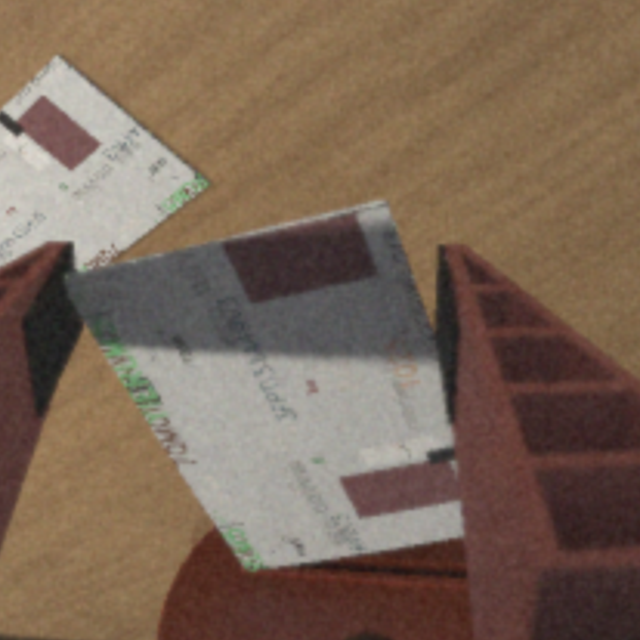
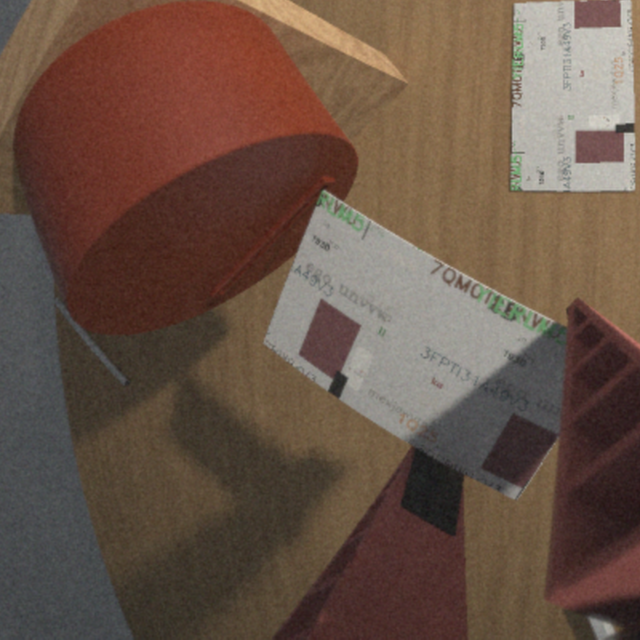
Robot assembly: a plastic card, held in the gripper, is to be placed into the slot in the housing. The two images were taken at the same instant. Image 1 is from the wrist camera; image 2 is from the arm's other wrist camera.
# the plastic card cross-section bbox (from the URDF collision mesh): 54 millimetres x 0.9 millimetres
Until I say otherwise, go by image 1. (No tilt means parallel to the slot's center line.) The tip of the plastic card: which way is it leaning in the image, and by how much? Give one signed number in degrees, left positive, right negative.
-21°
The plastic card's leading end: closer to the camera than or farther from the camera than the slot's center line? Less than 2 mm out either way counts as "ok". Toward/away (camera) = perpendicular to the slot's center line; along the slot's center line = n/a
Closer
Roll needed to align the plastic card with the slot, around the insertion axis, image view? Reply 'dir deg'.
cw 2
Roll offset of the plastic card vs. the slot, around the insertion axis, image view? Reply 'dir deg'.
ccw 2
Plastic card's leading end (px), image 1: (371, 551)
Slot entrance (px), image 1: (380, 568)
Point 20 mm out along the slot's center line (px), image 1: (390, 517)
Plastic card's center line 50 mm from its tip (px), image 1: (291, 396)
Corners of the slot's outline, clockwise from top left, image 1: (251, 552), (507, 570), (508, 579), (250, 562)
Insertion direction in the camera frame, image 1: [-0.07, 0.81, 0.58]
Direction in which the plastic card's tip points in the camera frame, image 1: [0.30, 0.79, 0.54]
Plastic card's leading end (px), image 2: (290, 271)
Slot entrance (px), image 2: (269, 244)
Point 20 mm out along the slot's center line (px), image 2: (306, 298)
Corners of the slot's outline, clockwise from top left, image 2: (324, 185), (328, 185), (223, 293), (218, 294)
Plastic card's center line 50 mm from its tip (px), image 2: (438, 367)
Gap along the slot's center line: 11.7 mm
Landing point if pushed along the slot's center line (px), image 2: (268, 238)
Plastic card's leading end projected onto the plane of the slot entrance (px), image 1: (366, 579)
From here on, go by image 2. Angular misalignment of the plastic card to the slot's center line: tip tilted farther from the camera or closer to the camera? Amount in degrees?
Farther, 12 degrees
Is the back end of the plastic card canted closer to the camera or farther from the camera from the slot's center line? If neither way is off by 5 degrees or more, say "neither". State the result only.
Closer
